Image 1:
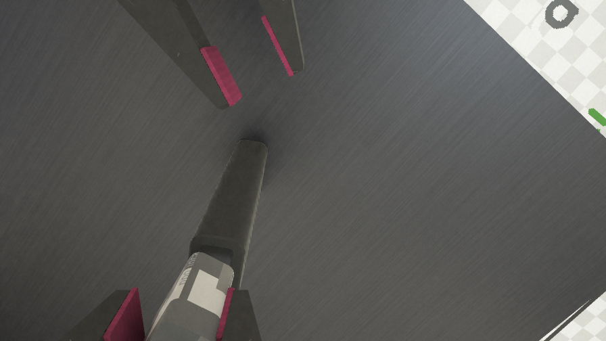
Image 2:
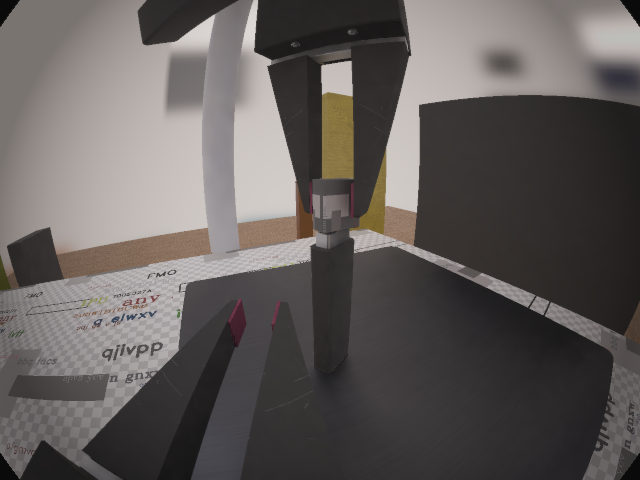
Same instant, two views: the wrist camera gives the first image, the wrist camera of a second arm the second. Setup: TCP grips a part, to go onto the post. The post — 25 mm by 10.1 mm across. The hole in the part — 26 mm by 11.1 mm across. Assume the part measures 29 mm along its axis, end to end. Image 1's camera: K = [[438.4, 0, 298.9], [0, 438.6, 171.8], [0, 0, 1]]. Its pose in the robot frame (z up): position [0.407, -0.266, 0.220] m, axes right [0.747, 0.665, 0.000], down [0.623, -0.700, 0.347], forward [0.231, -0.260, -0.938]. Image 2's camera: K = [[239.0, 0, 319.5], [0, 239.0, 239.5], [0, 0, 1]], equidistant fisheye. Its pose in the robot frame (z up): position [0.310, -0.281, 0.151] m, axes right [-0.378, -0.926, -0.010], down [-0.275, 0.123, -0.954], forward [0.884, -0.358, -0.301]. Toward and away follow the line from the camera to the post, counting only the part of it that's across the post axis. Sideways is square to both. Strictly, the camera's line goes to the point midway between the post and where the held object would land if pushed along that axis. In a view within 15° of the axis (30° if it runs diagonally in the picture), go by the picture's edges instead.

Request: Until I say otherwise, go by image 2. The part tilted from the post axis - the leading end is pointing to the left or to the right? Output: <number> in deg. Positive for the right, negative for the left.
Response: 0
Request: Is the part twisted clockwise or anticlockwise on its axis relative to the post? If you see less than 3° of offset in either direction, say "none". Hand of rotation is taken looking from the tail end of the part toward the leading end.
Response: clockwise
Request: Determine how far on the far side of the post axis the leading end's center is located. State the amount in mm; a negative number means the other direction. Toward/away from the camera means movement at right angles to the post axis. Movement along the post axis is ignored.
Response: -3.4
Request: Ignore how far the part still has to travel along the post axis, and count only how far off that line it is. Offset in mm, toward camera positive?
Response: 3.4 mm
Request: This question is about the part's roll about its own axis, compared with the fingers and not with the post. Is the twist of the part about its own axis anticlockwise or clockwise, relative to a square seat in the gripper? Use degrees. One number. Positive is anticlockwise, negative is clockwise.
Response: -31
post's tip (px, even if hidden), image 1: x=207, y=298
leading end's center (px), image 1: x=194, y=295
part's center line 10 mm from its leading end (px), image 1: x=185, y=318
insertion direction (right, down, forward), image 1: [0.00, -0.35, 0.94]
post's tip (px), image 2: x=333, y=229
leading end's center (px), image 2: x=336, y=227
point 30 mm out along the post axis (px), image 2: x=333, y=180
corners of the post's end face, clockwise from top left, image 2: x=314, y=232, x=337, y=224, x=350, y=226, x=328, y=235
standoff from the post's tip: 2.1 mm
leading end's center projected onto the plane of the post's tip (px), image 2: x=336, y=230
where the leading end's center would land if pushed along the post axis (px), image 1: x=195, y=291
